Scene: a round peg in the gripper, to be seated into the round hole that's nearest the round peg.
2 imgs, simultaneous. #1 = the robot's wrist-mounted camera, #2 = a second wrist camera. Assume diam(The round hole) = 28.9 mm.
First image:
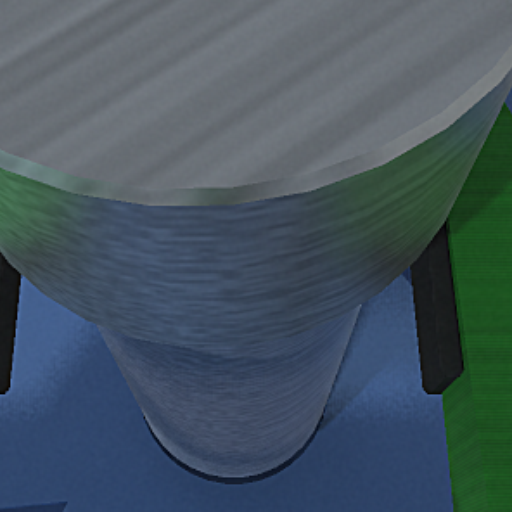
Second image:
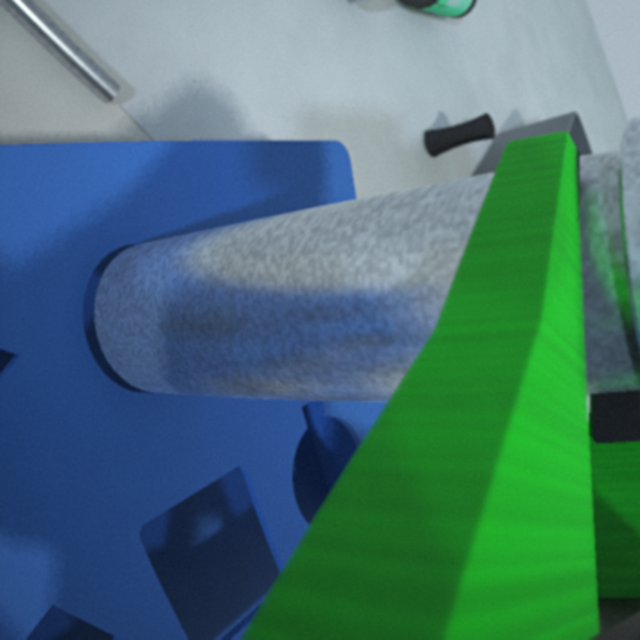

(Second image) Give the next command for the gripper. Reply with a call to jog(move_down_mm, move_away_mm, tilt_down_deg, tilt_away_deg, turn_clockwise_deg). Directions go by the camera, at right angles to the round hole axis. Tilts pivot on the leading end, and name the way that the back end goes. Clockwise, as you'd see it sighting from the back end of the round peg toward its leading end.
jog(0.0, 0.1, 1, 2, 0)
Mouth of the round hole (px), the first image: [233, 379]
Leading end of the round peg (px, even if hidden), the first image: [232, 376]
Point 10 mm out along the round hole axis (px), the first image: [234, 365]
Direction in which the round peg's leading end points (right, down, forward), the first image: [0.03, 0.52, 0.85]
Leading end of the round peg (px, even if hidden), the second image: [149, 318]
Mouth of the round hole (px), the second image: [143, 318]
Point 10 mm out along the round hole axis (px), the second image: [171, 317]
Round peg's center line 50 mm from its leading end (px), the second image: [340, 302]
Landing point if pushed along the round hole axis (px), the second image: [142, 318]
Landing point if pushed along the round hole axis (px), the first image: [232, 379]
